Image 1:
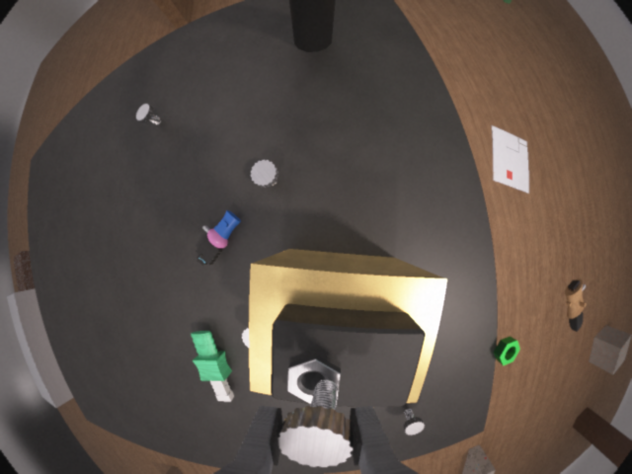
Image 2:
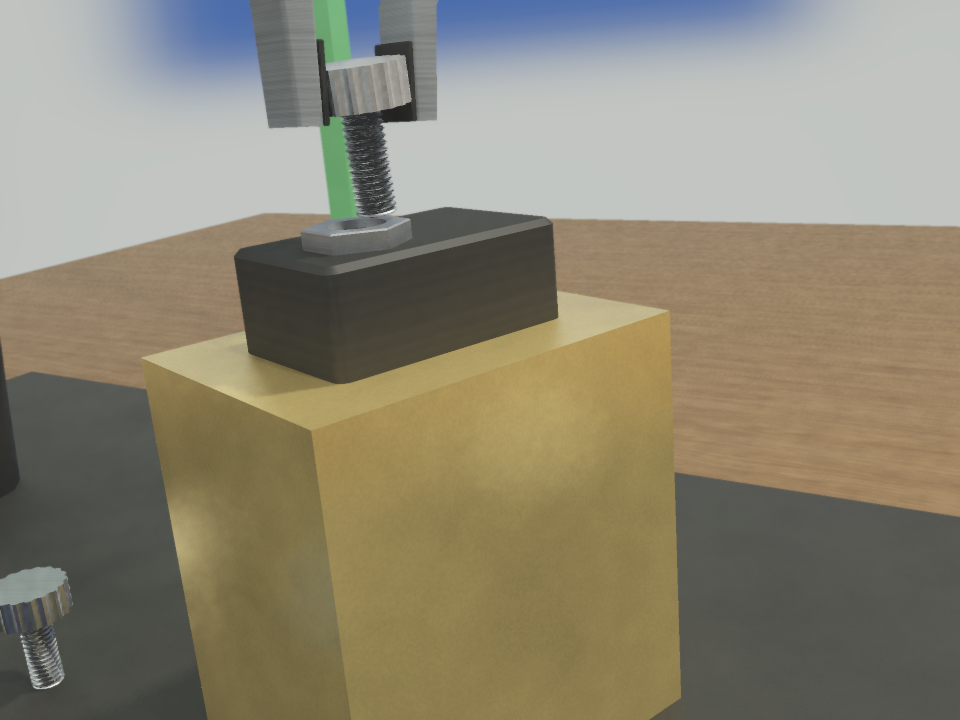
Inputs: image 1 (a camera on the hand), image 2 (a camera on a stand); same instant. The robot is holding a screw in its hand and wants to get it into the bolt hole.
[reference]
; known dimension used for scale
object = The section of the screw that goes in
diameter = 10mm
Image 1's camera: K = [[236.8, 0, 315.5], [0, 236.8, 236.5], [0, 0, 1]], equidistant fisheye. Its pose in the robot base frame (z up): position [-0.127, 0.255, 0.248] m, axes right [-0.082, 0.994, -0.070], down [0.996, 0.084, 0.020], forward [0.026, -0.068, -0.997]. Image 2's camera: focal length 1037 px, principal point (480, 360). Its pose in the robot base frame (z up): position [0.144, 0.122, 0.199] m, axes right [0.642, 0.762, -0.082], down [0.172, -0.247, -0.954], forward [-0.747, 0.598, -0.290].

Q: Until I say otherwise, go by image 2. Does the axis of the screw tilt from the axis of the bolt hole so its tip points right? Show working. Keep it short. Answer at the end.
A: Tip at (377, 213)
30 mm back along its center line: (355, 83)
If it were straight, that would be at (362, 82)
The difference has a component of 7.0 px left
At about 4.42 px/mm, that's 7.0 / 4.42 = 1.6 mm
Its tail end leans asin(1.6 / 30) = 3° that way, so its tip points right
Final answer: Yes

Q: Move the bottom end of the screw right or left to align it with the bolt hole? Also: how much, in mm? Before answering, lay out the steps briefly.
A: Tip at (377, 213), bolt hole at (355, 224)
Gap along the axis ≈ 1.6 mm
Pushed straight in, it lands at (377, 219)
Its miss has a component of 22.4 px right
Scale that way ≈ 4.27 px/mm
Offset = 22.4 / 4.27 = 5.2 mm
Final answer: Left, 5.2 mm

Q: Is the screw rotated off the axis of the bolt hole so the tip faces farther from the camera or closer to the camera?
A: Farther

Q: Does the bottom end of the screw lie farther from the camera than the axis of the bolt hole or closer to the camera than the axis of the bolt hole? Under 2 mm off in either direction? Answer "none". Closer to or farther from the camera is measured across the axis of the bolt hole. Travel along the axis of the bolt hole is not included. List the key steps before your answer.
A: Image 2: tip at (377, 213), bolt hole at (355, 224)
Image 1: tip at (326, 387), bolt hole at (313, 383)
Let g be the gap along the axis, d the offset away from image 2's camera, and s the offset to the right in image 2
s ≈ 5.3 mm
In image 2 it looks 2.1 mm out along the axis: 0.99 g + 0.15 d = 2.1
In image 1 it looks 1.1 mm out along the axis: 0.6 g - 0.68 d + 0.42 s = 1.1
Solving: g = 1.6 mm, d = 3.1 mm
Final answer: Farther
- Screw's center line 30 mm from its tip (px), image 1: (315, 439)
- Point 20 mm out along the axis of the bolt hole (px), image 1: (308, 413)
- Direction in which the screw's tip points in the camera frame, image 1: [0.15, -0.04, 0.99]
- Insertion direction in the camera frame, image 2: [0.08, 0.95, 0.29]
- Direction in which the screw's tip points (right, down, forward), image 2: [0.12, 0.92, 0.36]
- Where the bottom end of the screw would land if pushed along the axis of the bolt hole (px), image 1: (327, 385)
